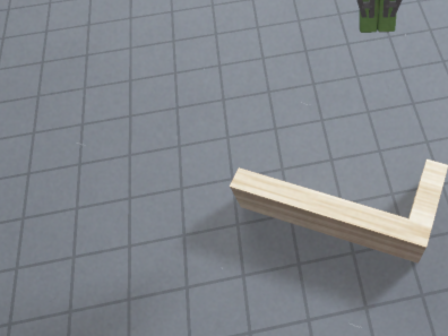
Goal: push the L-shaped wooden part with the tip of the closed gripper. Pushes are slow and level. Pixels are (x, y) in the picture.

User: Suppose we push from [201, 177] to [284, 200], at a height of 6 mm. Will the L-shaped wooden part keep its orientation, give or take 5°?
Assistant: Yes

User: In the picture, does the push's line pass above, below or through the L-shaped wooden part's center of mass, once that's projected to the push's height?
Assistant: Through it

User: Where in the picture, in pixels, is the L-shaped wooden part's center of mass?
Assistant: [354, 212]
